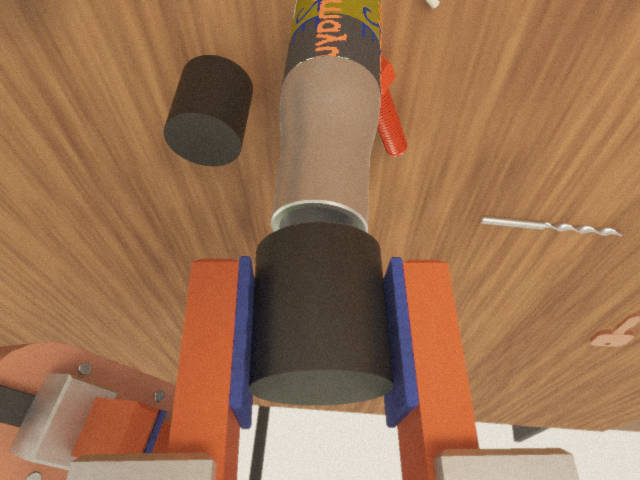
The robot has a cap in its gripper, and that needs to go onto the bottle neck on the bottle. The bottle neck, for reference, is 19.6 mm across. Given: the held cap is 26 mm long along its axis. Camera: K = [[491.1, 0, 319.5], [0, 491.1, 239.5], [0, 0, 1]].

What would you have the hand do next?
Tilt the cap's tail end 5° to the left, pivoting on its leading end. Move the cap 1 mm away from the viewer. Then slide it straight on.

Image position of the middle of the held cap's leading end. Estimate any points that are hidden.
(318, 254)

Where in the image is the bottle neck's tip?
(318, 230)

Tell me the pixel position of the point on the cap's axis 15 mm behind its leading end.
(319, 328)

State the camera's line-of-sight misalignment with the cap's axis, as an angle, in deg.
61

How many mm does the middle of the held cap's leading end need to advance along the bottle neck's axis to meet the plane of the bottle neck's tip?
6 mm

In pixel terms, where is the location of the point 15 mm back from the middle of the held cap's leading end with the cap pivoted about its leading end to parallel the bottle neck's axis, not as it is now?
(311, 327)

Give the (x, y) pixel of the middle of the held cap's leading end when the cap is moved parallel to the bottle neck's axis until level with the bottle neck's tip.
(320, 228)
